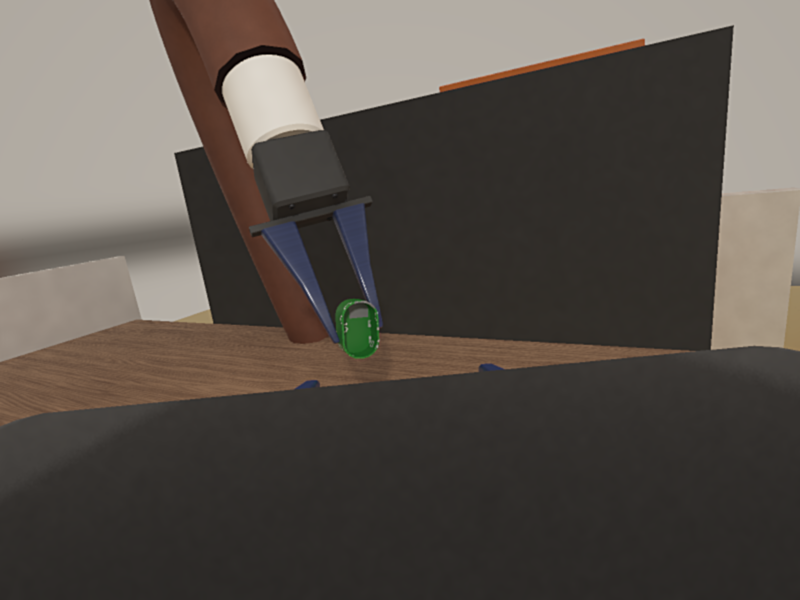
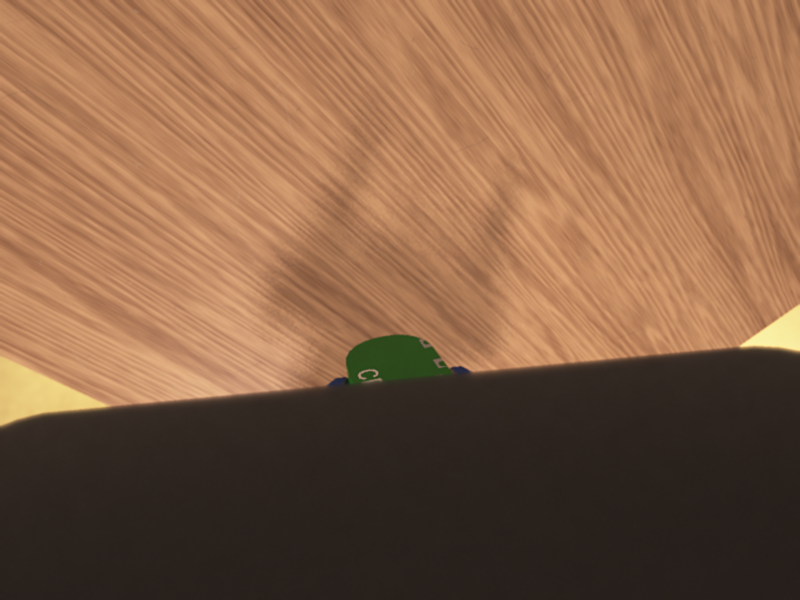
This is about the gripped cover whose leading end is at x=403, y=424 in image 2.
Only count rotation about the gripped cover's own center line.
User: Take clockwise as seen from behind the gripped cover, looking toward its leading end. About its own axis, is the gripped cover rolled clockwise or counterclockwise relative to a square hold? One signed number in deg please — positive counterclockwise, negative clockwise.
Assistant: +14
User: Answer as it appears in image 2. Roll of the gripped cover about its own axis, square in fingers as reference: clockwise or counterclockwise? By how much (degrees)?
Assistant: counterclockwise, 14 deg
